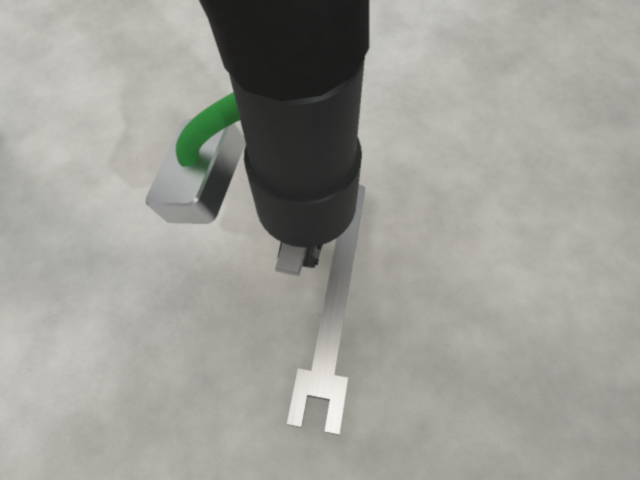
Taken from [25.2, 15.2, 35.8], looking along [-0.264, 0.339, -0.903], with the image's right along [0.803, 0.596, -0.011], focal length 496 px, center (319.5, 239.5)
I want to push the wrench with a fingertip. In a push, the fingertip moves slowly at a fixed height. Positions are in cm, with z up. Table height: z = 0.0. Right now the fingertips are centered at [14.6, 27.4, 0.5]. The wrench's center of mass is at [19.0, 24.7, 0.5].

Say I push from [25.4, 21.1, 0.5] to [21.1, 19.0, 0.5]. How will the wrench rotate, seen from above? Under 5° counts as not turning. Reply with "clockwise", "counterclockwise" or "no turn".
clockwise
